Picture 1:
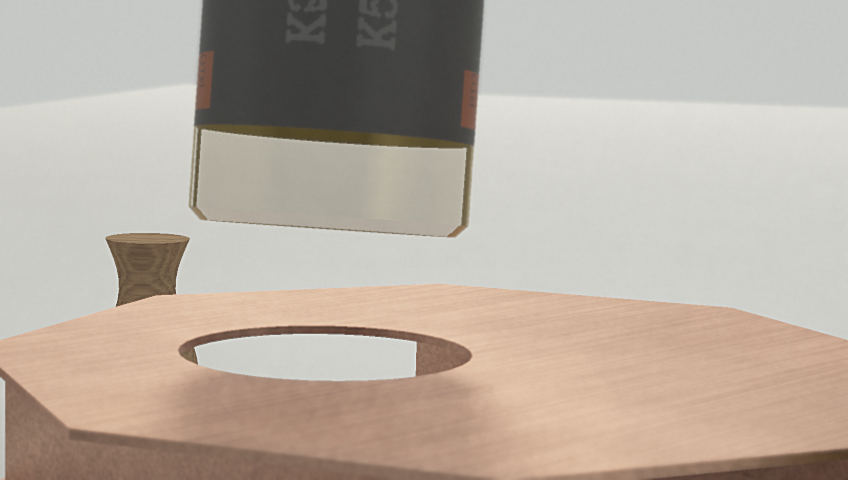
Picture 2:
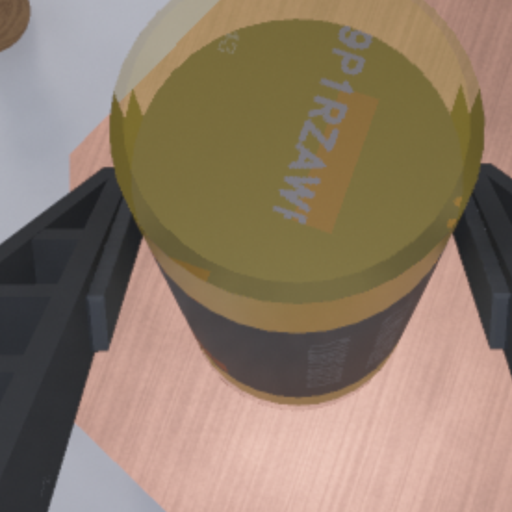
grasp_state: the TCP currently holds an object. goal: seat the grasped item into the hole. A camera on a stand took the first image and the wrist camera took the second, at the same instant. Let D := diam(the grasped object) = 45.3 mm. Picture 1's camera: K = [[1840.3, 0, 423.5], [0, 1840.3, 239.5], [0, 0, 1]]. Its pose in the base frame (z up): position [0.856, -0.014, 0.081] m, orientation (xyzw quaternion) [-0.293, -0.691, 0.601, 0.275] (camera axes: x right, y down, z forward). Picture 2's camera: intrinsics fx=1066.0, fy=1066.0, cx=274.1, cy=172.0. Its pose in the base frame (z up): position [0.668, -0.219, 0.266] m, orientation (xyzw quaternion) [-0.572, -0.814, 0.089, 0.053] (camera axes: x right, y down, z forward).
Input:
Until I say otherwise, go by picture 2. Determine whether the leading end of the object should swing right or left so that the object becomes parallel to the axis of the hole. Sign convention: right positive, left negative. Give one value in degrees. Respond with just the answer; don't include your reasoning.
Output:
0
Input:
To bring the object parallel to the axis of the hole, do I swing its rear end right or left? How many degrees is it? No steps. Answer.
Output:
0°
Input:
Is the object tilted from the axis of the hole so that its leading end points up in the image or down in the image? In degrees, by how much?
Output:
Down, 7°
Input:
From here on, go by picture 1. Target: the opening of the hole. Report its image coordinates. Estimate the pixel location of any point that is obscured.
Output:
[325, 350]
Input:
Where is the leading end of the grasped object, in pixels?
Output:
[328, 228]
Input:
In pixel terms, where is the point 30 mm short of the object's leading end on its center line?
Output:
[341, 43]
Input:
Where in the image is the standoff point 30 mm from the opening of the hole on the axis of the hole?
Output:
[329, 168]
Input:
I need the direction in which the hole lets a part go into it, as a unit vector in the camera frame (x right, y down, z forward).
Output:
[-0.03, 0.99, 0.13]
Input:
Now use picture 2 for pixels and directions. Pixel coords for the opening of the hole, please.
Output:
[296, 301]
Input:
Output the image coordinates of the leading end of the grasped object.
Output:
[297, 295]
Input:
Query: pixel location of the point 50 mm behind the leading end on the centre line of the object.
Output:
[297, 228]
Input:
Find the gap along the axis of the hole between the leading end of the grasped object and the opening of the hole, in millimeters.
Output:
20.2 mm
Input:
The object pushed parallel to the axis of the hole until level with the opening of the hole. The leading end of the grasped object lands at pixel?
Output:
[297, 304]
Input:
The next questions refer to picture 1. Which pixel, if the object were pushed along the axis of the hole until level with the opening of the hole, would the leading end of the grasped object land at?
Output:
[325, 351]
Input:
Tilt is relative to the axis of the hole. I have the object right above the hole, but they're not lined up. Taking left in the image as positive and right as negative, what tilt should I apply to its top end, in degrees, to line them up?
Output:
3°
